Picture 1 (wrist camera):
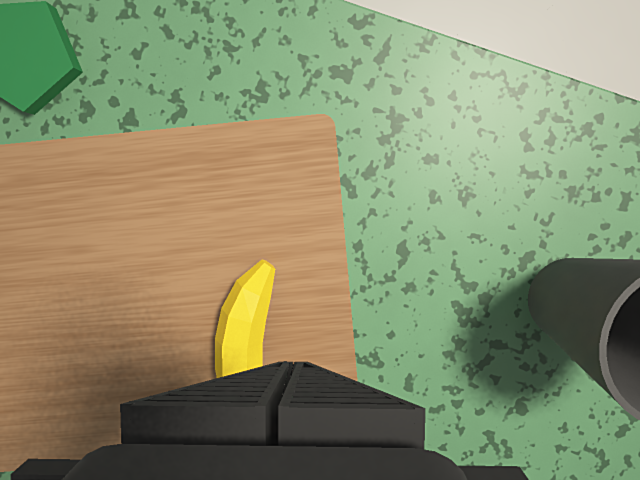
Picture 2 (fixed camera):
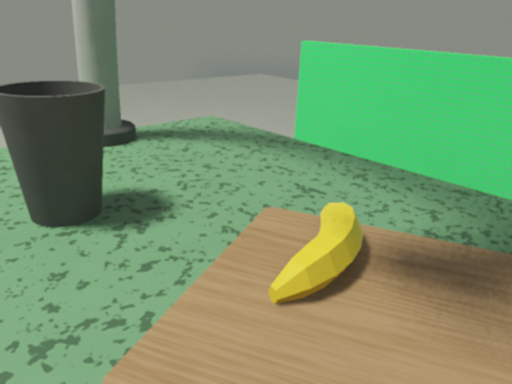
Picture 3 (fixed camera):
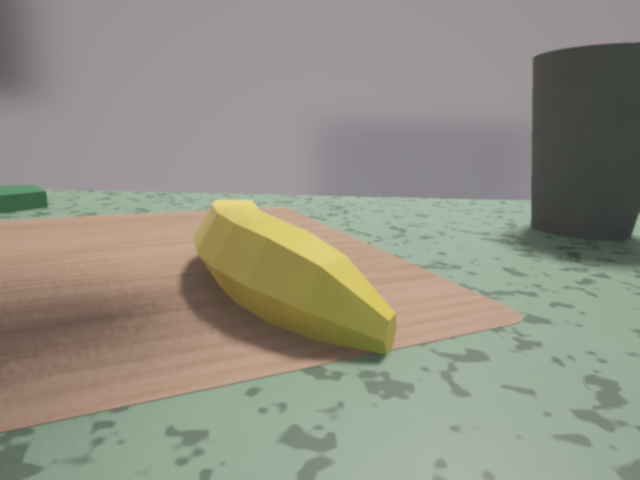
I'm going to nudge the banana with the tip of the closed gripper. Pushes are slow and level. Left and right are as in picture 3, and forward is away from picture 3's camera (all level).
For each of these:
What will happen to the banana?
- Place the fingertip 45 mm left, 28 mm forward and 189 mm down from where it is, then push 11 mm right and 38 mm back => It slides along with almost no turn.
